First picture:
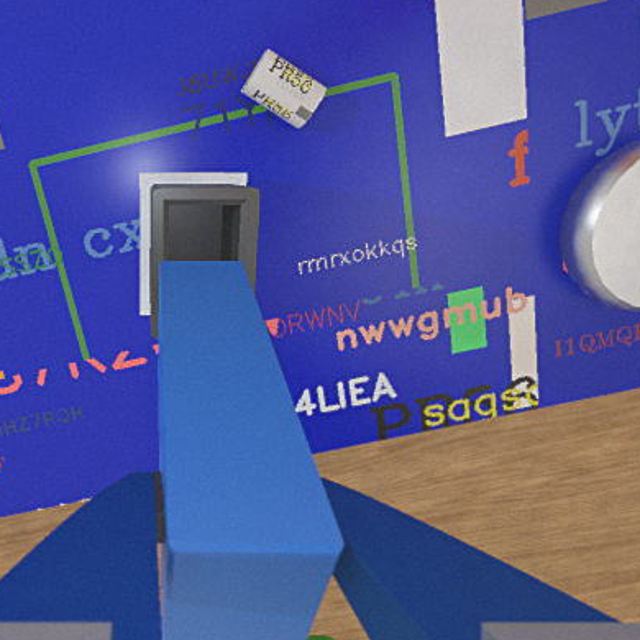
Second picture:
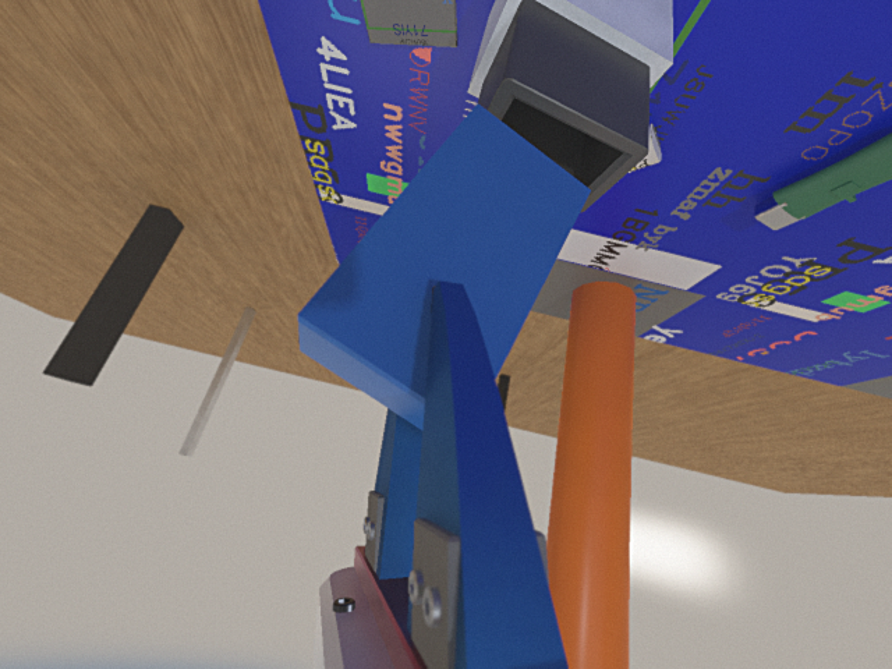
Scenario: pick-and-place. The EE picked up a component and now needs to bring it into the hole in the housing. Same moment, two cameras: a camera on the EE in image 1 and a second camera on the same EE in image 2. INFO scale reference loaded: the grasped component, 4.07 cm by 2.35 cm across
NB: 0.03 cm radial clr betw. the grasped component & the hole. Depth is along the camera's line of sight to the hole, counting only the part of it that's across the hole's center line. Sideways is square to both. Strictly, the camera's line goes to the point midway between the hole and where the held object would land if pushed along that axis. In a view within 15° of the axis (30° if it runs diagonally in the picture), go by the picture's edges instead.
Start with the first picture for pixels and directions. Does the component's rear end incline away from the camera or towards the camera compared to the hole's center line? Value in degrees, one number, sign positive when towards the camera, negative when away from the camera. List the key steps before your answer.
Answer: Tip at (196, 317)
50 mm back along its center line: (216, 454)
If it were straight, that would be at (224, 396)
The difference has a component of 56.5 px away from the camera
At about 4.35 px/mm, that's 56.5 / 4.35 = 13.0 mm
Its rear end leans asin(13.0 / 50) = 15° that way, so its tip points towards the camera
Answer: -15
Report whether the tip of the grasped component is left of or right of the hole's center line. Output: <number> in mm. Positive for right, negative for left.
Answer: -9.2
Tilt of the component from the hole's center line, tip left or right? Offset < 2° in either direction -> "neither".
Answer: right
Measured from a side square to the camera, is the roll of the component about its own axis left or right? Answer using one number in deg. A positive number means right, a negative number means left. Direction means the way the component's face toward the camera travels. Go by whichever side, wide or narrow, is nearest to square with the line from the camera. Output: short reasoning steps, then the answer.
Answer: Across its tip, its midline runs from (161, 317) to (231, 317)
Square to the camera, that would run from (161, 321) to (231, 312)
So it's rolled about 10° right
Answer: 10
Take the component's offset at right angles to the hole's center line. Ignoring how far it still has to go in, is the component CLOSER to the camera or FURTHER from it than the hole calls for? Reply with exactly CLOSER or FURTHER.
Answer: FURTHER
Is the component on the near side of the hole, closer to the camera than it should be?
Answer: No
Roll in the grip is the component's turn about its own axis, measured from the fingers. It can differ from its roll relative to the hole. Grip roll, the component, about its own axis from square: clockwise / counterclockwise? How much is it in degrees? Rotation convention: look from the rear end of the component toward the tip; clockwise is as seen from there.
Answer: 0°
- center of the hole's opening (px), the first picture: (204, 266)
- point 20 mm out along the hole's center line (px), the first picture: (212, 280)
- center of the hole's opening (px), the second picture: (549, 157)
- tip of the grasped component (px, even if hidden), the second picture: (516, 173)
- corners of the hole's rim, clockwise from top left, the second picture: (513, 102), (623, 157), (577, 200), (481, 157)
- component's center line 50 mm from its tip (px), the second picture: (440, 287)
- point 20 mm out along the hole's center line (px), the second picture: (542, 202)
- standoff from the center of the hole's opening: 17.9 mm
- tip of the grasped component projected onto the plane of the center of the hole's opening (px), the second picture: (524, 132)
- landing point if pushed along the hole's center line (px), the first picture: (190, 301)
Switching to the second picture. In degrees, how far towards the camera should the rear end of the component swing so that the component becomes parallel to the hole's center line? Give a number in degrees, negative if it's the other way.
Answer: -8
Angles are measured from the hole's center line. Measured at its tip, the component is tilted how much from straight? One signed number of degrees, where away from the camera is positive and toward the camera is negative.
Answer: +8°
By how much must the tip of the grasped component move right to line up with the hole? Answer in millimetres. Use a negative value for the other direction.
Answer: 9.6
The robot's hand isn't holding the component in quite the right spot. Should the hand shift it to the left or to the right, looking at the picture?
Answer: It should shift it to the right.
